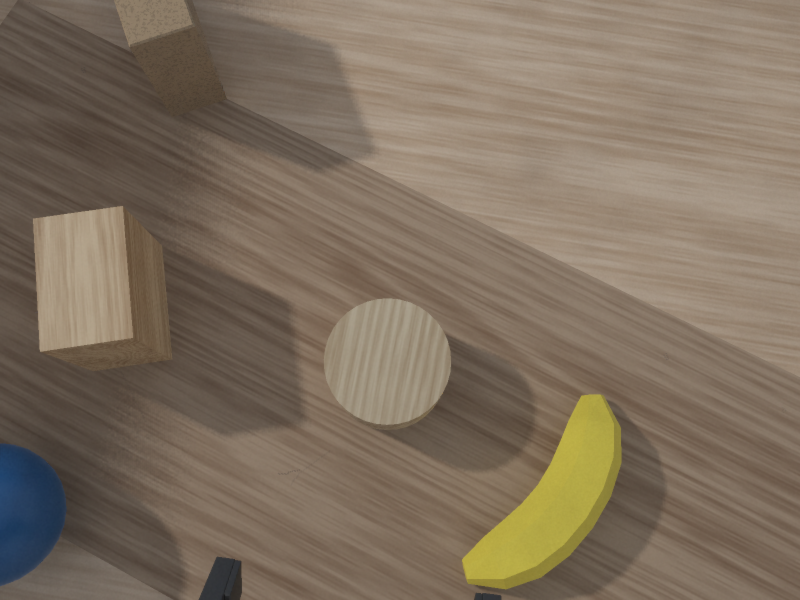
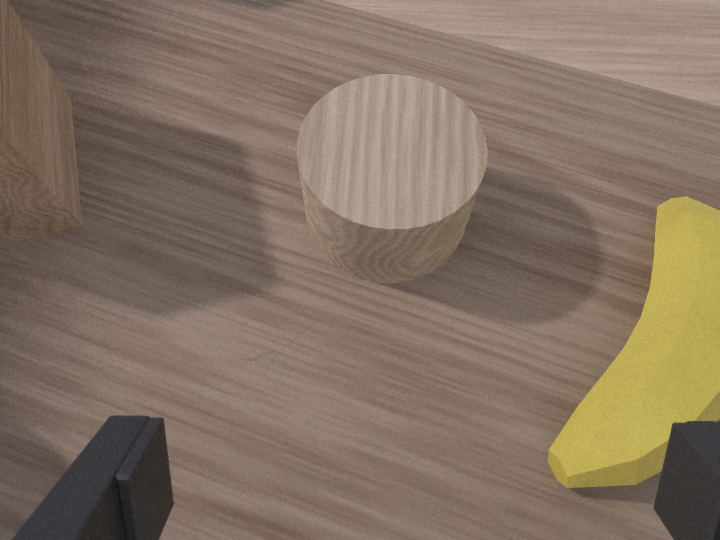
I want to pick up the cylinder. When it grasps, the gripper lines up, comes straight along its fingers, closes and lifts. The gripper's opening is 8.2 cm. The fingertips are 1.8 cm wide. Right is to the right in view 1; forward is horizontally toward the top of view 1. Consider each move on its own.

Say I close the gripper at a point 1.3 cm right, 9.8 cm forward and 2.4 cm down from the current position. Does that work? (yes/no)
no

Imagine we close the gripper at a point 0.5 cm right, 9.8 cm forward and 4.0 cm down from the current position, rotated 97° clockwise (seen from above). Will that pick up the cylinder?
Yes

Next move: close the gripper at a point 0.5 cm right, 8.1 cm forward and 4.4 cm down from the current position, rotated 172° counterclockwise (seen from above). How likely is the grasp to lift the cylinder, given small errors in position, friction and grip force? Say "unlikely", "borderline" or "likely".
likely

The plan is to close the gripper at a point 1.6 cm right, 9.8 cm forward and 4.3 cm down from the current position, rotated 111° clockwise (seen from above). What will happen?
It's held firmly, and lifts cleanly.

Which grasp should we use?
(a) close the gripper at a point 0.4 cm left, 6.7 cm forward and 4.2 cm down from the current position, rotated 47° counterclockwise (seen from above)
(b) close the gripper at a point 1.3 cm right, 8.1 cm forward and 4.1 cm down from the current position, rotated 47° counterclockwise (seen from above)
(b)

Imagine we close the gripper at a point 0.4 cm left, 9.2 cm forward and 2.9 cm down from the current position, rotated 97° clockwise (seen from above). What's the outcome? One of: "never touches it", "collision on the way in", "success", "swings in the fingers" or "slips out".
slips out

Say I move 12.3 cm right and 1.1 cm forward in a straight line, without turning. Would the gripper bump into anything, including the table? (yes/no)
no

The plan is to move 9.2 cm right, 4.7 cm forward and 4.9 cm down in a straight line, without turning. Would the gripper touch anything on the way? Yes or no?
No

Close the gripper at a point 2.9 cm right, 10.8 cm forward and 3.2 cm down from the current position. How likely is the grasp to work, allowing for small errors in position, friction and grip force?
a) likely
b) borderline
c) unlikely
c

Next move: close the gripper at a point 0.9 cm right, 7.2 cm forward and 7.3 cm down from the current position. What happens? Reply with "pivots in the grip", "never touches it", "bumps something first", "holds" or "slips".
bumps something first

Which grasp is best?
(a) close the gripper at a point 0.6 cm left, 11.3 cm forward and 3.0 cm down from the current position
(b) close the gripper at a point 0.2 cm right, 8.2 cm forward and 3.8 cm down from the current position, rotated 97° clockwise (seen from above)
(b)

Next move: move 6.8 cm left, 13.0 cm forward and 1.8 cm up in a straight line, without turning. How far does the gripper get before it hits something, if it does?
All the way
